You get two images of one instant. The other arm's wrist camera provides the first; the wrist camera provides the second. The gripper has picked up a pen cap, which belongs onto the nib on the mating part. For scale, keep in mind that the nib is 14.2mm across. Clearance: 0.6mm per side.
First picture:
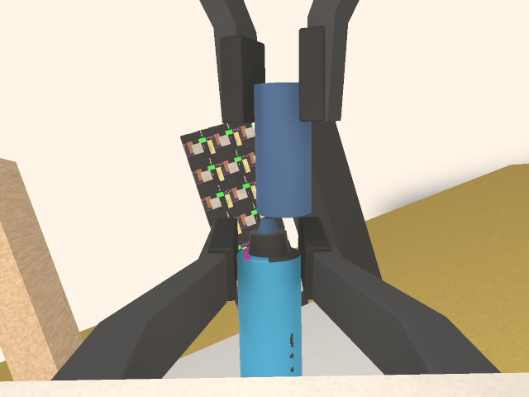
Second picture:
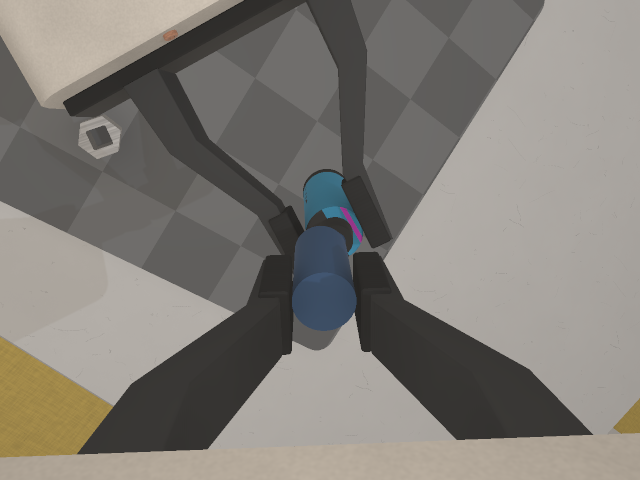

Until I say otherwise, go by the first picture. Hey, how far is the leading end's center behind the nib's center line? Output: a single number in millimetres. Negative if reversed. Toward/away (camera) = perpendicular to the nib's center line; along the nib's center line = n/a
-2.3
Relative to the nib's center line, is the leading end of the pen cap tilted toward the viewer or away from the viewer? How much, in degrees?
Away, 3°
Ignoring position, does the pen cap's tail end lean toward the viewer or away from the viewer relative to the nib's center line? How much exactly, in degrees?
Toward, 3°
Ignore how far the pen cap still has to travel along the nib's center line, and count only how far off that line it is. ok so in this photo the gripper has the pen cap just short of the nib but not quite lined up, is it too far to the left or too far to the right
too far to the right
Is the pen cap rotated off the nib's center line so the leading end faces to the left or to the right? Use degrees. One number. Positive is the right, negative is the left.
0
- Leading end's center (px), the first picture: (283, 212)
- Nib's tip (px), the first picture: (267, 217)
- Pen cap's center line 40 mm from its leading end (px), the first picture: (282, 89)
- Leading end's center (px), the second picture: (320, 250)
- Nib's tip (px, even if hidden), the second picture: (336, 246)
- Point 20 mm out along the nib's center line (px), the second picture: (341, 270)
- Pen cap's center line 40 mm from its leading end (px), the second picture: (324, 299)
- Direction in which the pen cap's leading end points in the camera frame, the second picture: [-0.02, -0.34, 0.94]
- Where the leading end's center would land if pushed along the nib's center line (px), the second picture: (320, 247)
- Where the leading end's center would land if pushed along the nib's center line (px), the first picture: (284, 218)
